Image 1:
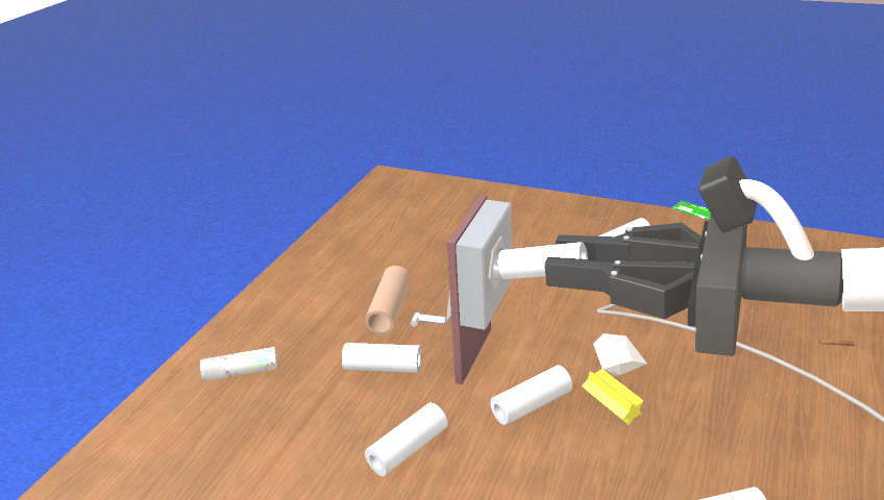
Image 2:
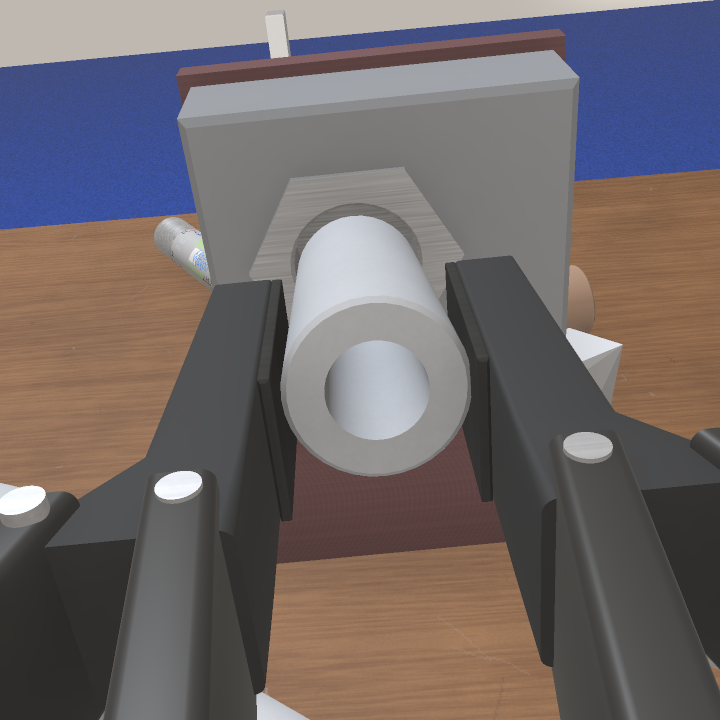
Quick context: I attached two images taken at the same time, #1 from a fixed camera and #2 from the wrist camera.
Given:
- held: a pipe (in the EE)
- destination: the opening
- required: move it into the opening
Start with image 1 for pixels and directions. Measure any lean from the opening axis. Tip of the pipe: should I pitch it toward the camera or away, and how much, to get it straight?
Toward, 8°

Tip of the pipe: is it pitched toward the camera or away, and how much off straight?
Away, 8°

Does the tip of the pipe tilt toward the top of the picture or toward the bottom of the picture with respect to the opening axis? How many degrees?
Down, 13°

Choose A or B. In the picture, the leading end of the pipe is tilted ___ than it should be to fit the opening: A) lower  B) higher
A
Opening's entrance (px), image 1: (498, 263)
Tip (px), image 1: (503, 264)
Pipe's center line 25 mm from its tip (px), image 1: (531, 262)
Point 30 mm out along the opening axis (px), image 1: (532, 269)
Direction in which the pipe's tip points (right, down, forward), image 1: [-0.89, 0.09, 0.44]
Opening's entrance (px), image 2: (356, 264)
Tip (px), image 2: (357, 276)
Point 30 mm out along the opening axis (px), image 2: (362, 337)
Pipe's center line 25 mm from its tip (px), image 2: (362, 305)
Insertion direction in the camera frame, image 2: [-0.04, -0.55, 0.83]
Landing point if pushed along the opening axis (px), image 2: (357, 265)
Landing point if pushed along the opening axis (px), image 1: (498, 263)
